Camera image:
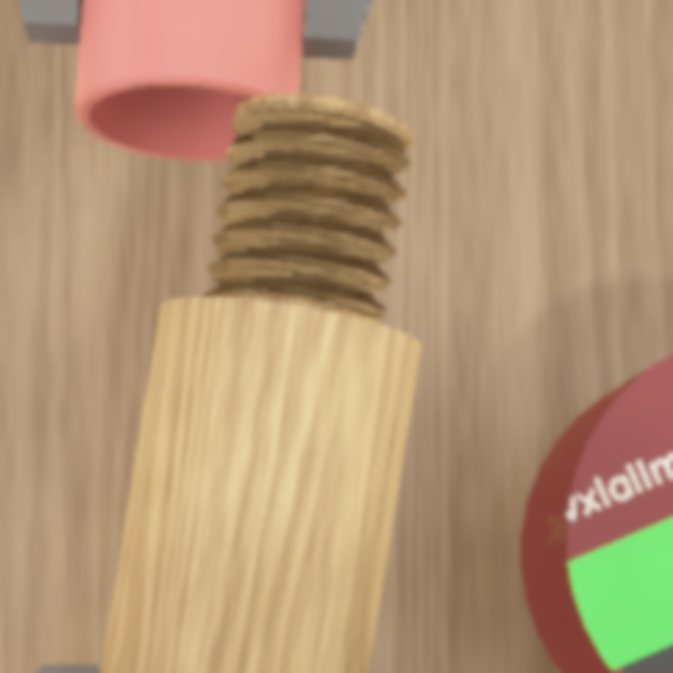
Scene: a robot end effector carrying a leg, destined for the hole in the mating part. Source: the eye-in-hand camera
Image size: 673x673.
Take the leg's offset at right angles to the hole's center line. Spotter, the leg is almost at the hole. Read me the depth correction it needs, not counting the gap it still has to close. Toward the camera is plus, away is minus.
-5.9 mm
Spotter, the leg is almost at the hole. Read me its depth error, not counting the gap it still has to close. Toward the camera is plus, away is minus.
+5.9 mm
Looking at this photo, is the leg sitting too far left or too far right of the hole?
It's sitting too far right.
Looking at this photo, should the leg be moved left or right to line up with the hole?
It should be moved left.
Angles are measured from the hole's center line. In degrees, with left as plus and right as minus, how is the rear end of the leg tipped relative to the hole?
+6°
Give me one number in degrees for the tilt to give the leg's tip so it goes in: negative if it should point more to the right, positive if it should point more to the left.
+6°
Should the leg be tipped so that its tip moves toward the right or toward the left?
Its tip should move toward the left.
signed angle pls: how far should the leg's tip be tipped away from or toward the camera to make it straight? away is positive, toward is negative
+5°
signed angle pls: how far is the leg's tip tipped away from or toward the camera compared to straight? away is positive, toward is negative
-5°
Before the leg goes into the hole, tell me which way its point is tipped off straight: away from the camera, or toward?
Toward
